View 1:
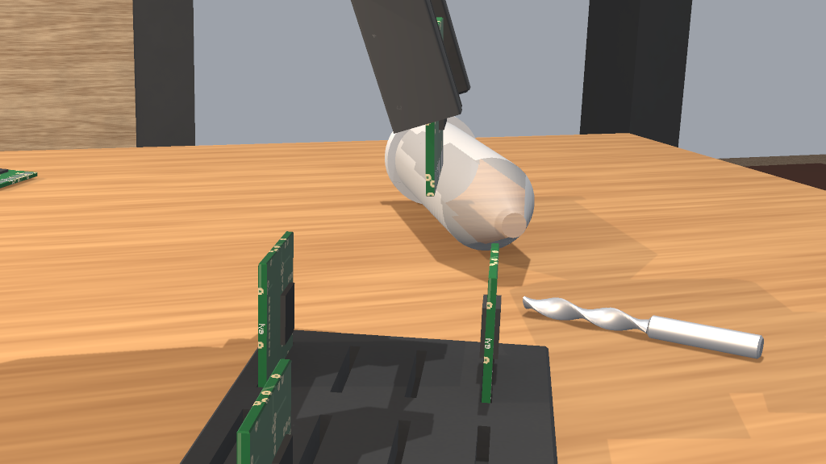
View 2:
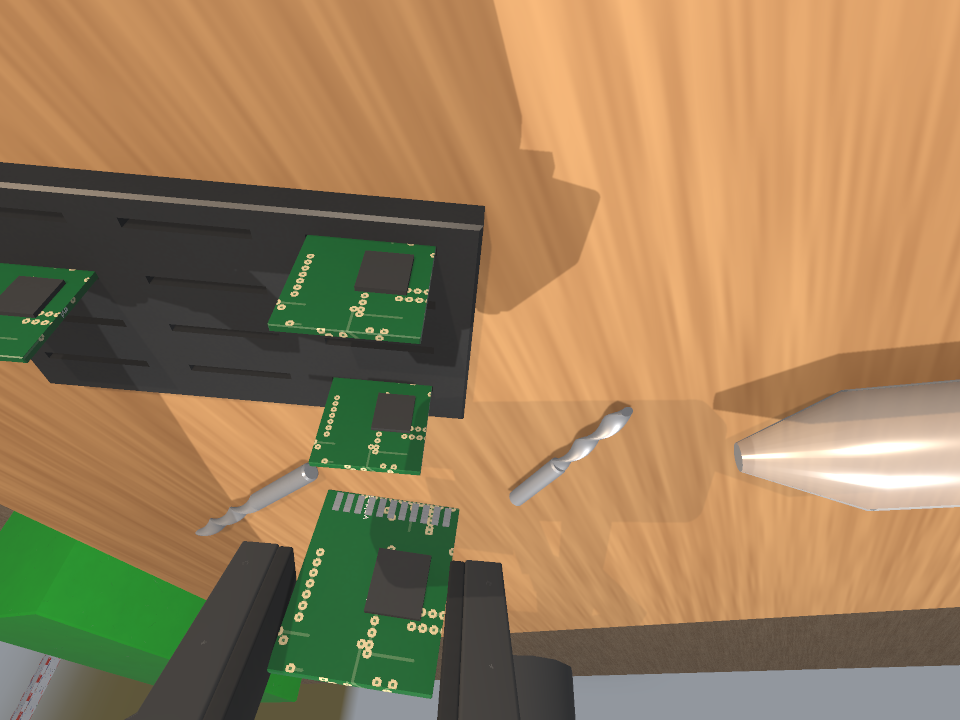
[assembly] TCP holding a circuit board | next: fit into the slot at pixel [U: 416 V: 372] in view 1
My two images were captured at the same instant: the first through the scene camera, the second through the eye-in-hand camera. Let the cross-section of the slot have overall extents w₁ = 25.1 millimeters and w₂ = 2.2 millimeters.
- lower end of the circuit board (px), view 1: (435, 179)
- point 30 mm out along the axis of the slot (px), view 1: (422, 224)
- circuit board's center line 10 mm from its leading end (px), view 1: (434, 129)
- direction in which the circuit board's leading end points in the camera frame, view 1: [0.01, 0.95, 0.31]
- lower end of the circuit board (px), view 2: (394, 500)
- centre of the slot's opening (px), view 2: (379, 345)
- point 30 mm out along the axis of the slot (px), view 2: (353, 459)
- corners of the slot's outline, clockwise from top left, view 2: (324, 337), (434, 347), (434, 354), (325, 344)
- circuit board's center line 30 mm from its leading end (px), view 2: (348, 684)
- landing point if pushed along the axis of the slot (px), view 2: (418, 353)
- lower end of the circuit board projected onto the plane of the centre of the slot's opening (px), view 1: (427, 357)
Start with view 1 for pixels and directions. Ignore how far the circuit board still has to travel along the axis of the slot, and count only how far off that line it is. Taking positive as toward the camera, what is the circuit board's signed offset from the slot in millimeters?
-8.7 mm
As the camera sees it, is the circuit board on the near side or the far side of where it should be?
the far side
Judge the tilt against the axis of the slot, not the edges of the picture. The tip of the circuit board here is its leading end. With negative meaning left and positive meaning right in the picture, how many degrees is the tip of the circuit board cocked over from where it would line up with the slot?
2°
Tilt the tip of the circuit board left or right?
Left
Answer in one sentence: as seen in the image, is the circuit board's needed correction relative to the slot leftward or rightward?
Its needed correction is leftward.
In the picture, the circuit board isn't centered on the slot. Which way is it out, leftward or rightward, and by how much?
Rightward, 2.1 mm
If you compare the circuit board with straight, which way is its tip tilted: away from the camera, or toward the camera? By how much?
Away from the camera, 4 degrees
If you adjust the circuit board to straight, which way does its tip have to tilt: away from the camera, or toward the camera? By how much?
Toward the camera, 4 degrees
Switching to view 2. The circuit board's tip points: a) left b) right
b
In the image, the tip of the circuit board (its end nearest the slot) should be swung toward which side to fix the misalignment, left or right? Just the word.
left
